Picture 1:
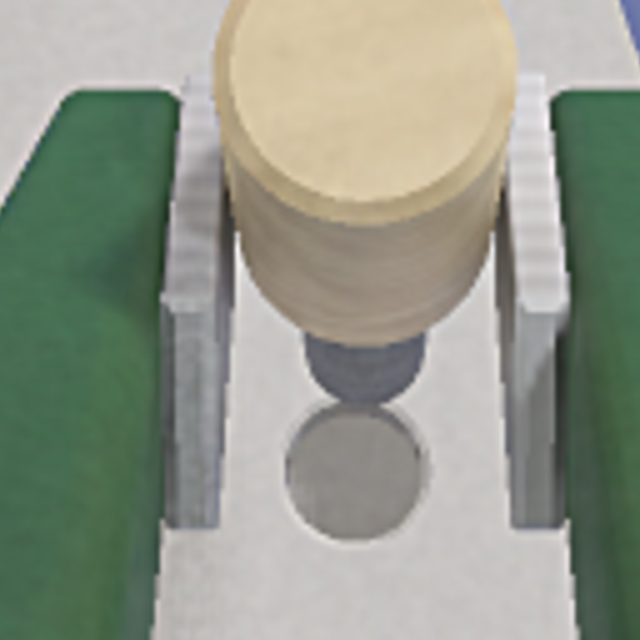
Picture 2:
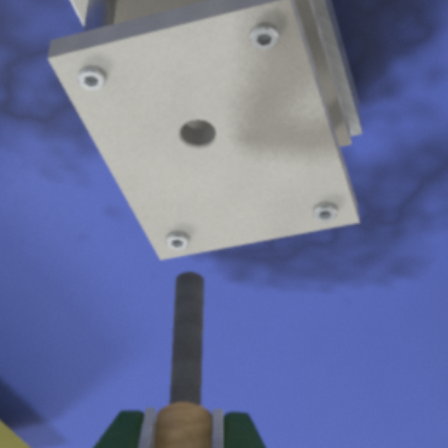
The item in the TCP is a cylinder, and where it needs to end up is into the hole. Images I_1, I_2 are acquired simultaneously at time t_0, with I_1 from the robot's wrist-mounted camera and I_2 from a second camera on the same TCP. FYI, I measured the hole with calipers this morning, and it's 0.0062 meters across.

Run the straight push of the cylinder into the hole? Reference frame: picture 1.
Yes. It's lined up and straight, so slide it straight in.
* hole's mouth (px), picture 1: [354, 470]
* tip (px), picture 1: [364, 346]
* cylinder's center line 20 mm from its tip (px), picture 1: [364, 241]
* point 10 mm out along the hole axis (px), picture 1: [353, 438]
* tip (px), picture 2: [189, 279]
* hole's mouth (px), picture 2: [198, 134]
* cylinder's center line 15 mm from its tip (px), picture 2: [186, 361]
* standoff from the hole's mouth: 32 mm
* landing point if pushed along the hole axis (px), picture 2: [195, 135]
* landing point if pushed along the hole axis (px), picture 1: [364, 463]
